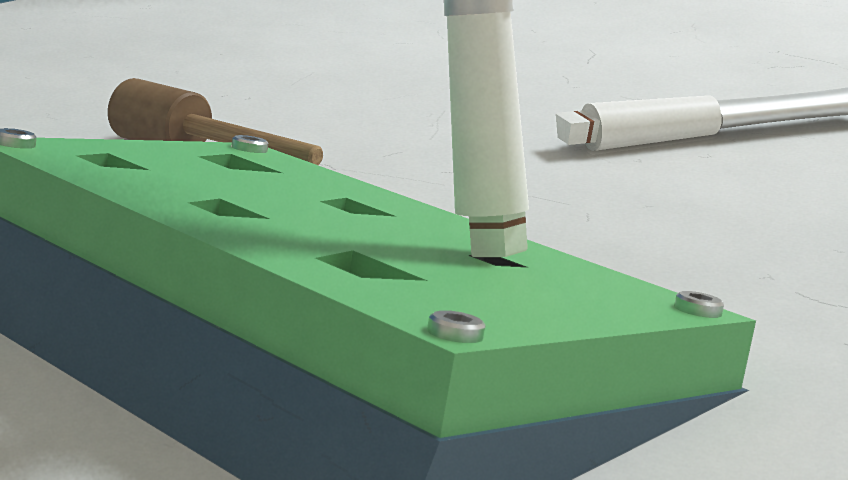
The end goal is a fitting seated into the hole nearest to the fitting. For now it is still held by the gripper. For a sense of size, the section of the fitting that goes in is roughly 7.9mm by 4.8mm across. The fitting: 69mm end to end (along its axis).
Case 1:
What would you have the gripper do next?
Swing the fitting's back end 13.8° to the right, pivoting on its tip. Turn it 22.6° clockwise, as seen from its back end. Then guide it straight in.
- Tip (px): (494, 253)
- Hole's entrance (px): (494, 260)
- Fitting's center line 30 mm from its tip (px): (479, 34)
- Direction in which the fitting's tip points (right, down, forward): [0.07, 0.98, 0.17]
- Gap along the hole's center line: 0.8 mm
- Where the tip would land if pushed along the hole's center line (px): (493, 259)
